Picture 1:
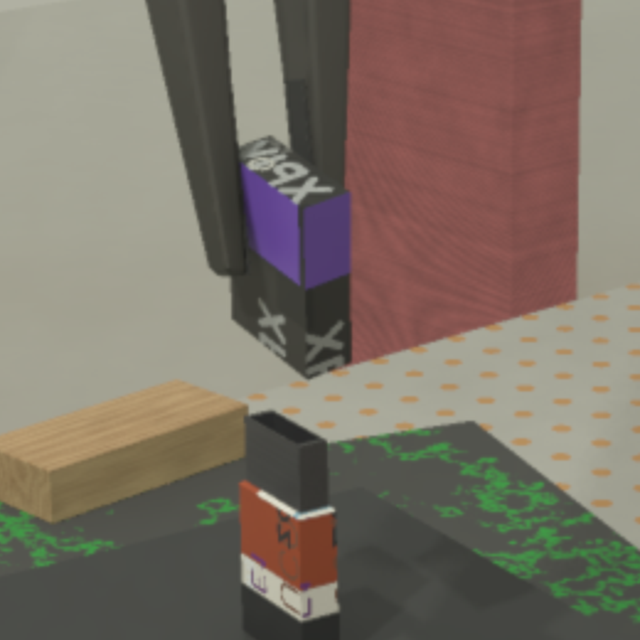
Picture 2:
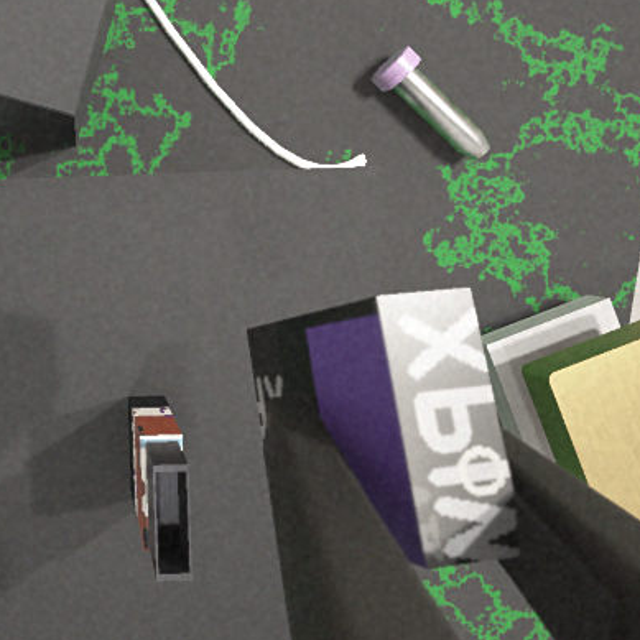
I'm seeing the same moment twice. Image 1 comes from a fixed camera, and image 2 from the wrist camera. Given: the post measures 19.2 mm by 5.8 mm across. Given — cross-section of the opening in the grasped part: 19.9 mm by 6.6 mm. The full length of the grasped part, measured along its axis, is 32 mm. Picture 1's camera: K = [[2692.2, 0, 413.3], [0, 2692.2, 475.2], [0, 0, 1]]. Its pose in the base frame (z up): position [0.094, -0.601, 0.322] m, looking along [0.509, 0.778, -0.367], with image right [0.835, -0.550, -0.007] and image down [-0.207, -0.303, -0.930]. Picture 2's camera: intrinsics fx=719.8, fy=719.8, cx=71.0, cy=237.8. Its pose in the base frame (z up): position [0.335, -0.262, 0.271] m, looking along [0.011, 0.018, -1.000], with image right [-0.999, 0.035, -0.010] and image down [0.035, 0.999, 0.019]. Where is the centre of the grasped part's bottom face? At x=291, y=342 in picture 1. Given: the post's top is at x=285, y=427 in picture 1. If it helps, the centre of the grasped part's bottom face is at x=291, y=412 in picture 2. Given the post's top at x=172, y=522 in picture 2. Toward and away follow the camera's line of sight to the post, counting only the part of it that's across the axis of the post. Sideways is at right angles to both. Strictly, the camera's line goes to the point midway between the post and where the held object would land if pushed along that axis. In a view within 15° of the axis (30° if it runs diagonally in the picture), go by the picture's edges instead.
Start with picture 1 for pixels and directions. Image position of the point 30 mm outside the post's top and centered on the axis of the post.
x=280, y=266

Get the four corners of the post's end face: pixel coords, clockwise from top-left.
x=244, y=415, x=271, y=409, x=327, y=440, x=298, y=446

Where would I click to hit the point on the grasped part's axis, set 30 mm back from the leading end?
x=287, y=184

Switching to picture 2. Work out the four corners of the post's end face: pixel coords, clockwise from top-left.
x=152, y=465, x=188, y=464, x=192, y=580, x=156, y=581

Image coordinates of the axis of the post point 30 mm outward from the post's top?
x=204, y=624

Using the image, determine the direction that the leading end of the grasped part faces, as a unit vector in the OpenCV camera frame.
[-0.11, 0.21, 0.97]

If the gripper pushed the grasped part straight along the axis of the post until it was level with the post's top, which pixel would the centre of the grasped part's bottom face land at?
x=245, y=372

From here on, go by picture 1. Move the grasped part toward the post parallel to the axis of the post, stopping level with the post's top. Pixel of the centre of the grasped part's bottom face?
x=294, y=484

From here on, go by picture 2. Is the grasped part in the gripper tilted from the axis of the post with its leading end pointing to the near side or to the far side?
Far side

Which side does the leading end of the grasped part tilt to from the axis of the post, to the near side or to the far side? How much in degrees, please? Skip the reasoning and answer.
Far side, 8°

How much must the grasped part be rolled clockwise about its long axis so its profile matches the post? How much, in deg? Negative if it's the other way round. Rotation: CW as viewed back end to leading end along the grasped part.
3

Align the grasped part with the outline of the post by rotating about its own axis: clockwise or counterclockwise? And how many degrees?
Clockwise, 3°

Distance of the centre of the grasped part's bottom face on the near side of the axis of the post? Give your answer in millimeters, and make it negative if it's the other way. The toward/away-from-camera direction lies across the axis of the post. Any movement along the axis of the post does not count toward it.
15.5

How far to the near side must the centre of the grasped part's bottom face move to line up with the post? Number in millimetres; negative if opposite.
-15.5

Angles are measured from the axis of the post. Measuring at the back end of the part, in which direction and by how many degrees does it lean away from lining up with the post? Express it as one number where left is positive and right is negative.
-13°

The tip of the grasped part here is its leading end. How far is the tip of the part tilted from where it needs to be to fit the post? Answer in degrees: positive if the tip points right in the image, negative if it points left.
-13°

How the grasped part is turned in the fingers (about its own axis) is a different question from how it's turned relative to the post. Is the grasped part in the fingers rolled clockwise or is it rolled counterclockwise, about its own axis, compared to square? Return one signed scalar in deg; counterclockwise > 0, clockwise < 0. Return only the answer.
8

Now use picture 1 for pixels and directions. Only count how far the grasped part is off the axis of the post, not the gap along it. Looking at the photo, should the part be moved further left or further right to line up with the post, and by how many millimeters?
Further left, 1.4 mm
